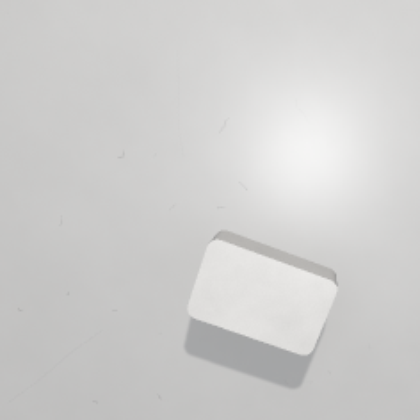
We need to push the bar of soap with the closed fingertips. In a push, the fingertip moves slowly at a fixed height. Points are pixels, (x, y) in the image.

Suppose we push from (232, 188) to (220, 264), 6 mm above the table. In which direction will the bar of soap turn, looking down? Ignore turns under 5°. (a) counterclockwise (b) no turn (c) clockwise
a
